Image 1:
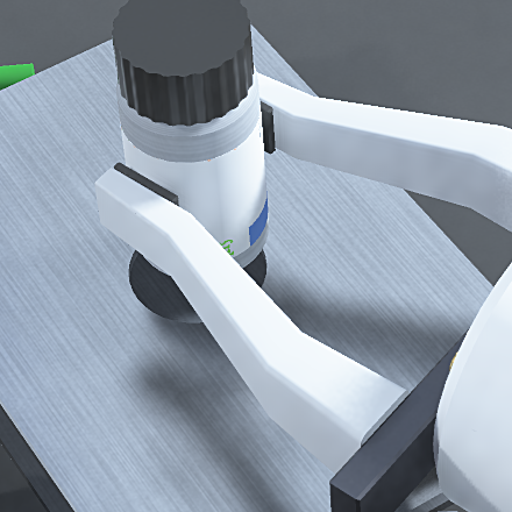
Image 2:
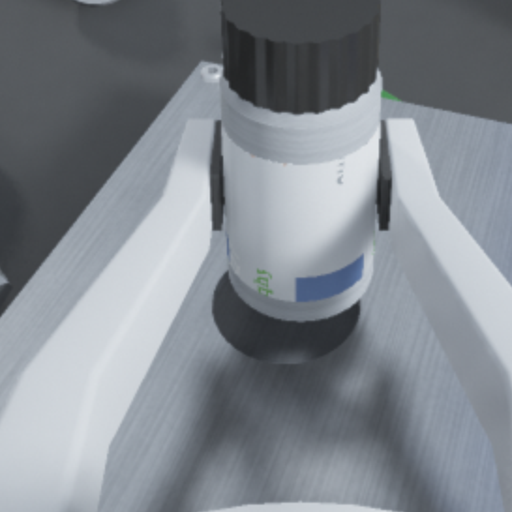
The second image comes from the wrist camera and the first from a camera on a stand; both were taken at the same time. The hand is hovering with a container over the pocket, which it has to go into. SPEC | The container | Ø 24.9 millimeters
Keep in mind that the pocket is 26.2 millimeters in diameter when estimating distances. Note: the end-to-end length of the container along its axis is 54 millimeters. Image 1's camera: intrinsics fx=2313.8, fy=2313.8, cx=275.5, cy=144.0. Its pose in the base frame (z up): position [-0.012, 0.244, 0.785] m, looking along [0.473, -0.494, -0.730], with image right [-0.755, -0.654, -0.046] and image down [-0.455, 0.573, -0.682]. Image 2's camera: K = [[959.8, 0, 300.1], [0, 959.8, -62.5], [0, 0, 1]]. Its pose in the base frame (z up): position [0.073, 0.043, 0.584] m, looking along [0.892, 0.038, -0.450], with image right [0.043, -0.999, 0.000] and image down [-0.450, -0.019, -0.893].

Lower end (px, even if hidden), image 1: (203, 236)
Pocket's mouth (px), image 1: (197, 268)
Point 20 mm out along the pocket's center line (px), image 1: (189, 198)
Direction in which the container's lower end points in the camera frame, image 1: [0.05, 0.68, 0.73]
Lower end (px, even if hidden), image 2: (300, 271)
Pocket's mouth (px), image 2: (286, 301)
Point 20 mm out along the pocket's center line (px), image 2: (285, 214)
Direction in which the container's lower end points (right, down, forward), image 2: [0.00, 0.89, 0.45]
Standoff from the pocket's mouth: 7.0 mm
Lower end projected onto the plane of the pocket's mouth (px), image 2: (300, 300)
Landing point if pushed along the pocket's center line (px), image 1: (205, 260)
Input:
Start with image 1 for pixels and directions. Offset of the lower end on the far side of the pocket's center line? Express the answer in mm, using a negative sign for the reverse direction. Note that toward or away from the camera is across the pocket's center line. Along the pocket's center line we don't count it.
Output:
+1.9
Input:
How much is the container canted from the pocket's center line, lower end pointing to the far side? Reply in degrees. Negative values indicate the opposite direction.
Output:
0
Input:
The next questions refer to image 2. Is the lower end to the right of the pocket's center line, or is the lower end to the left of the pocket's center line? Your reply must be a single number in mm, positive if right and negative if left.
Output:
+2.5
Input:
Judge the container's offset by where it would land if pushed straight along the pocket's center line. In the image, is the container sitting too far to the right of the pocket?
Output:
Yes
